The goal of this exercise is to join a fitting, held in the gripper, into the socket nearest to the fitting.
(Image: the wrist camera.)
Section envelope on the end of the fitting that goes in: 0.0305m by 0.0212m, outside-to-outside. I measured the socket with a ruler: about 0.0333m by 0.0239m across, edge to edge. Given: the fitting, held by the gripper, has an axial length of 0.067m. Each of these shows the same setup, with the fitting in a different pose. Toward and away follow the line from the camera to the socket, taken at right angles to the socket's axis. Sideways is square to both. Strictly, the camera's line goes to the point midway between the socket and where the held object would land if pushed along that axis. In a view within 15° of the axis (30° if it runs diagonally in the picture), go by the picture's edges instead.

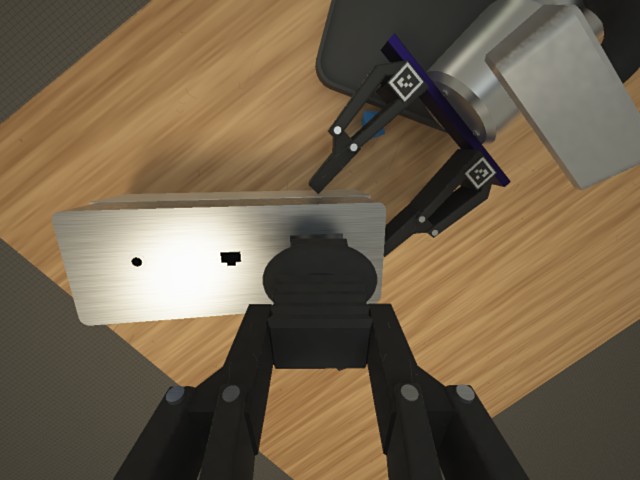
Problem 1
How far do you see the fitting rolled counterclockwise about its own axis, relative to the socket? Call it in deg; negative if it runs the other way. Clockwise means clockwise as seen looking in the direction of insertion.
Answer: +1

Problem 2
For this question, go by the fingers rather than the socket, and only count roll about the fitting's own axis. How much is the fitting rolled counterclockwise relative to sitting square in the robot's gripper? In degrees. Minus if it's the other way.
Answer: 0

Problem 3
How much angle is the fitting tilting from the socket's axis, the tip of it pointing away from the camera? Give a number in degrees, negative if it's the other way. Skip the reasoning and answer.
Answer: -10

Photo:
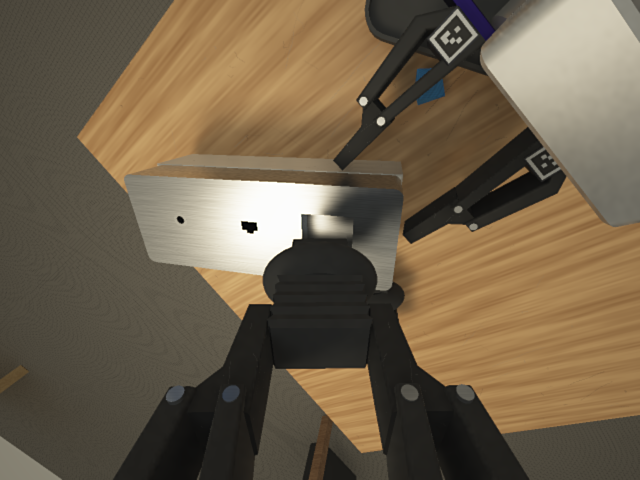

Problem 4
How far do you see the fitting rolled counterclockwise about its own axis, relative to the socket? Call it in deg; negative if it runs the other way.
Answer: 0

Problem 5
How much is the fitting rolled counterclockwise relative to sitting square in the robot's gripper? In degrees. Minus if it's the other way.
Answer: 0

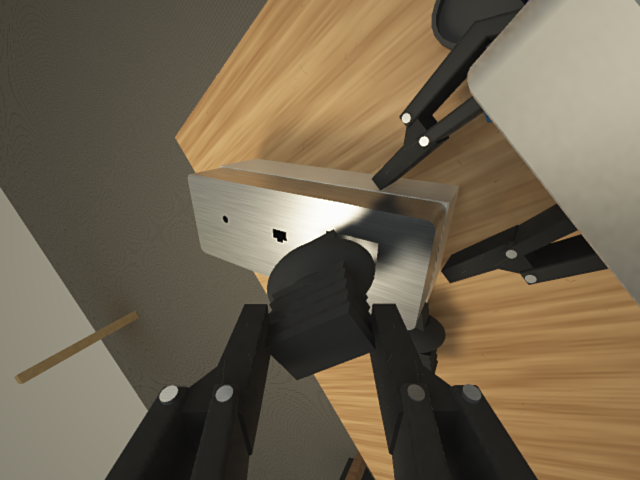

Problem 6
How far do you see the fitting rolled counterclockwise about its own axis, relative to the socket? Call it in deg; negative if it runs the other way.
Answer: +30

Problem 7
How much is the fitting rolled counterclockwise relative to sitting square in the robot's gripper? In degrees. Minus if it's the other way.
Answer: +30

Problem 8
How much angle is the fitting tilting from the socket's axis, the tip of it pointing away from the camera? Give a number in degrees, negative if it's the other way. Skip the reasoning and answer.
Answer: +18

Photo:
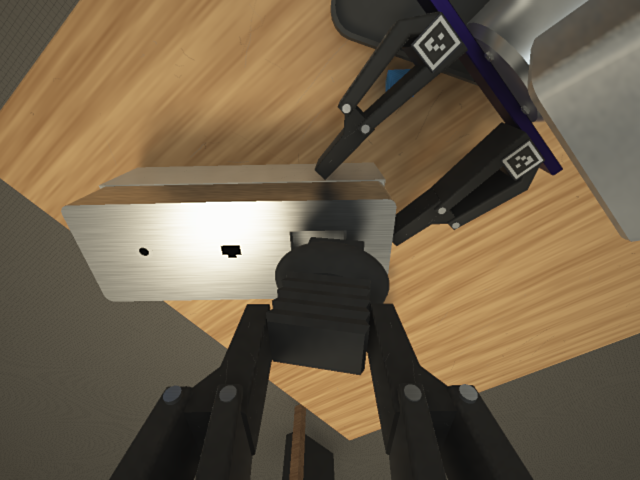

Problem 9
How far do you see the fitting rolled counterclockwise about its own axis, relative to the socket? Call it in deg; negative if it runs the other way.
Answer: -1

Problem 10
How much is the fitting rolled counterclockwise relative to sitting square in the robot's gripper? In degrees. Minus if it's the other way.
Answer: 0

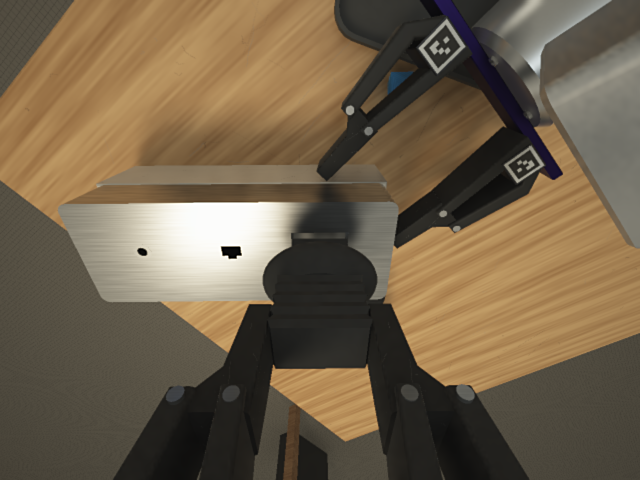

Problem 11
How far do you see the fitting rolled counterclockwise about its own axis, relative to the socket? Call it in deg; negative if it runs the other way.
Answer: 0

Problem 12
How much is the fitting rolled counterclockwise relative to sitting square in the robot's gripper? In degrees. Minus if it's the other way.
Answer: 0

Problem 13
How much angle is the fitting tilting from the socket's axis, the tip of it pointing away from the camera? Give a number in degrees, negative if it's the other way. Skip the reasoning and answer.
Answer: 0

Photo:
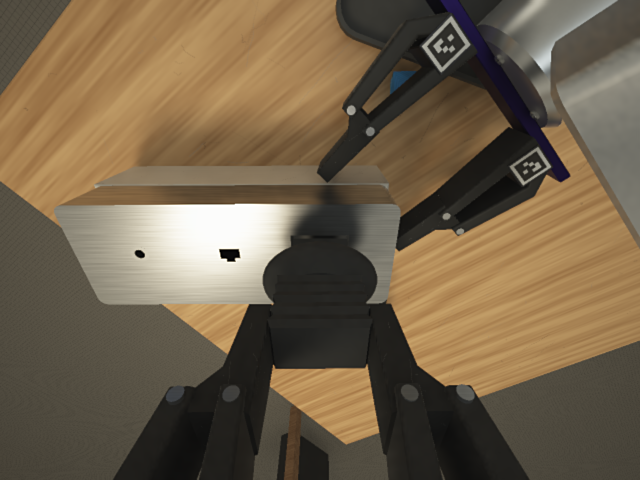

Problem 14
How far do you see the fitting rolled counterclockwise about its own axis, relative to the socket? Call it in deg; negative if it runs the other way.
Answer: 0

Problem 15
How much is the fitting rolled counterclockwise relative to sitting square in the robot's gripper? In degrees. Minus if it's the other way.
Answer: 0

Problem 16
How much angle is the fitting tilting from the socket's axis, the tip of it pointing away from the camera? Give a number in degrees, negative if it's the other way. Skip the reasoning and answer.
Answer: 0

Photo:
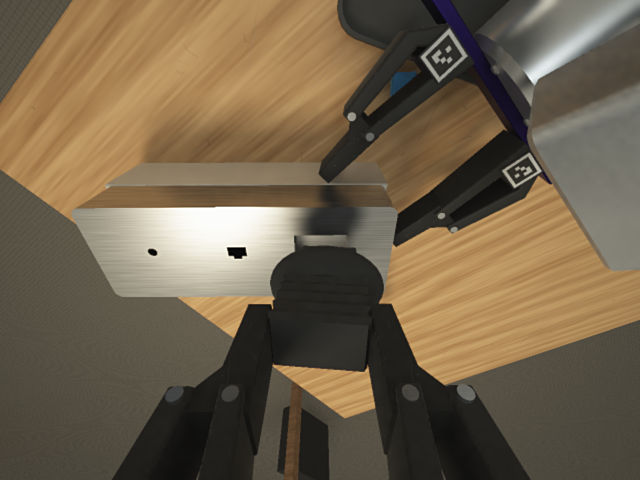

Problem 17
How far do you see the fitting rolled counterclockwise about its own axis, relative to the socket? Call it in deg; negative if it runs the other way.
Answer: 0

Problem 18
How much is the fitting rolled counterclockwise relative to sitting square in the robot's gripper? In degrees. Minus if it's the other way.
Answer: 0

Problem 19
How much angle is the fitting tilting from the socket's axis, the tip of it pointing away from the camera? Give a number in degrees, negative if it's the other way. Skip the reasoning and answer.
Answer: +10

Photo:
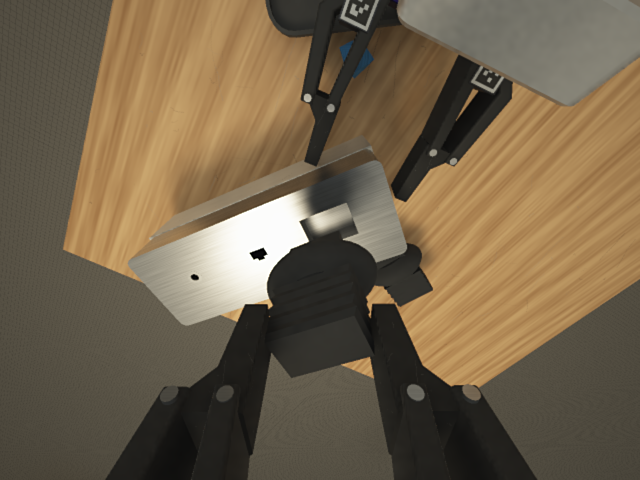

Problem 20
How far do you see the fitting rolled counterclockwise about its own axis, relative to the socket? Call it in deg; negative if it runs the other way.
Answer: +1

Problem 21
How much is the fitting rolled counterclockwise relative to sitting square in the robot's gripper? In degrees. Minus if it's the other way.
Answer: +23

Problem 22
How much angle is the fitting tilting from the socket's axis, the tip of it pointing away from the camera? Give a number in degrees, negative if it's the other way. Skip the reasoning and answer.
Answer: 0
